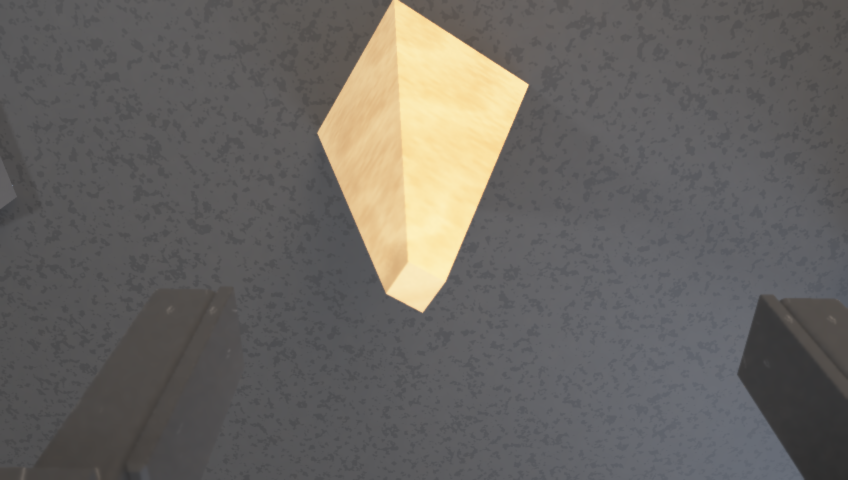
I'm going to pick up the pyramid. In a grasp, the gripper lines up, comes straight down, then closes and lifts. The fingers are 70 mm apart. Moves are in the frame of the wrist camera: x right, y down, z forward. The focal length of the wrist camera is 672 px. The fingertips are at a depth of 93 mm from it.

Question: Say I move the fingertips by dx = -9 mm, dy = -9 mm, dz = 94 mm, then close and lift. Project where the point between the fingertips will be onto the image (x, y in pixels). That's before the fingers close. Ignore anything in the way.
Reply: (424, 254)

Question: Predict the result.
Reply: It slips out as the fingers close.
